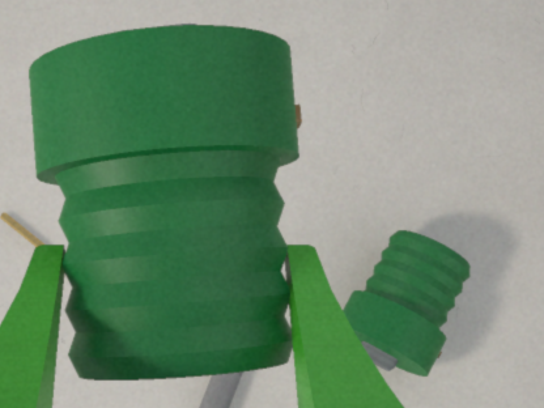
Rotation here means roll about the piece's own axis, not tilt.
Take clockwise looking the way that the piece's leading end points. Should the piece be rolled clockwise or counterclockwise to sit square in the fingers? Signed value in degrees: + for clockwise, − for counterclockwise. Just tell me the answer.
+5
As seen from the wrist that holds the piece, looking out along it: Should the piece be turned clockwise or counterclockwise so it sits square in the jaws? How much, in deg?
Clockwise, 5°
